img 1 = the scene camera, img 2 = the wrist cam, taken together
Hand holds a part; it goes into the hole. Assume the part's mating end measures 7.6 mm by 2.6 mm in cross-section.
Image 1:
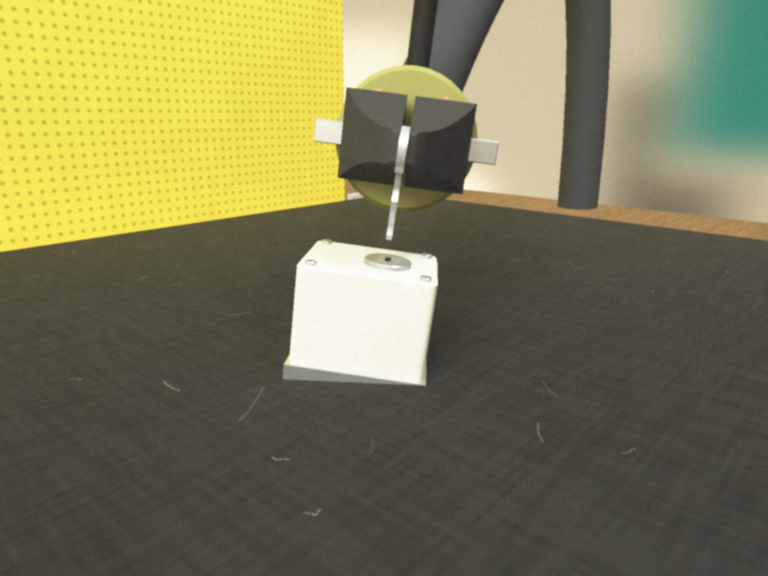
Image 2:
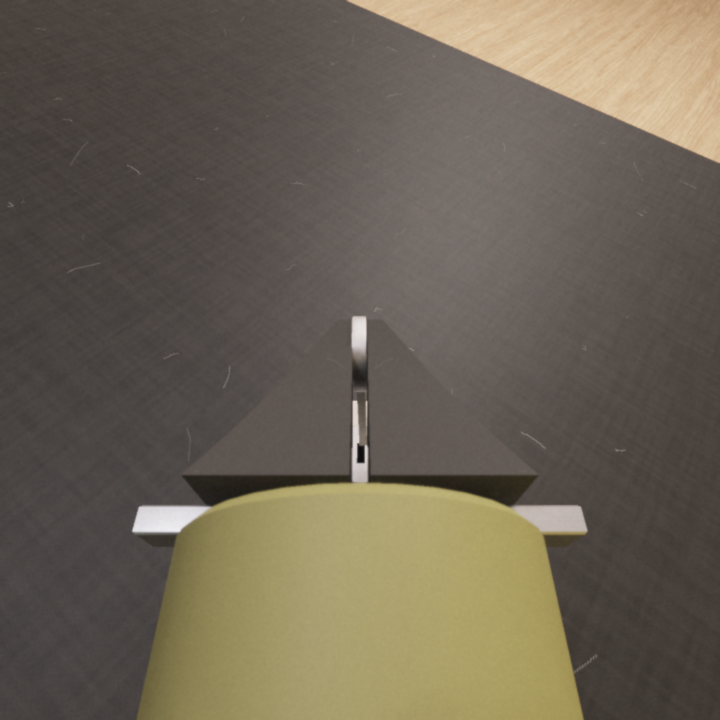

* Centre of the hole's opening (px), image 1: (387, 259)
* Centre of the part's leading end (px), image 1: (388, 238)
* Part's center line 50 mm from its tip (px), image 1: (405, 131)
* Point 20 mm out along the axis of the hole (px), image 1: (393, 217)
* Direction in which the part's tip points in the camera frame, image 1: [-0.14, 0.89, 0.44]
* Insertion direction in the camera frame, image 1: [-0.12, 0.95, 0.29]
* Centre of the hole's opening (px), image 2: (360, 453)
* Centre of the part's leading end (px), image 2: (363, 441)
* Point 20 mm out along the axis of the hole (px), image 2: (360, 427)
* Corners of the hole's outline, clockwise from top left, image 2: (357, 442), (365, 443), (364, 463), (356, 463)
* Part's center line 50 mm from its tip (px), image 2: (359, 332)
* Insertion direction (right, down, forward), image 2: [0.00, 0.58, 0.82]
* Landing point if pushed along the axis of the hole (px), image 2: (363, 453)
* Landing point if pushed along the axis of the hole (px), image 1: (386, 259)

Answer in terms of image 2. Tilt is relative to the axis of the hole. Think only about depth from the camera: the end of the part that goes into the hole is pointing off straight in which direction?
Toward the camera

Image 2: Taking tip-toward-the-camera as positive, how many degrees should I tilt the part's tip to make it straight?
-9 degrees

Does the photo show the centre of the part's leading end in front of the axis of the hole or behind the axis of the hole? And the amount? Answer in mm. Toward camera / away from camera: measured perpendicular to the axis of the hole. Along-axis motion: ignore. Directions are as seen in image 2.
0 mm

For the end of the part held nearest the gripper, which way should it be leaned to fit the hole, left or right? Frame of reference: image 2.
right

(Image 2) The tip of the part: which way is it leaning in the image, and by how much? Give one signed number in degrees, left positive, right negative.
-2°

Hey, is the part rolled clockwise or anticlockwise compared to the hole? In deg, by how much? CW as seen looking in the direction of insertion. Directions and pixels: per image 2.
Anticlockwise, 1 deg

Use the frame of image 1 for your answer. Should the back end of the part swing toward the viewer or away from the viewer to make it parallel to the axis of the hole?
Away

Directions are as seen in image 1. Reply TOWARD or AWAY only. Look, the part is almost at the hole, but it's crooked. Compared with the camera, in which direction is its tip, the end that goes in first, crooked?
AWAY
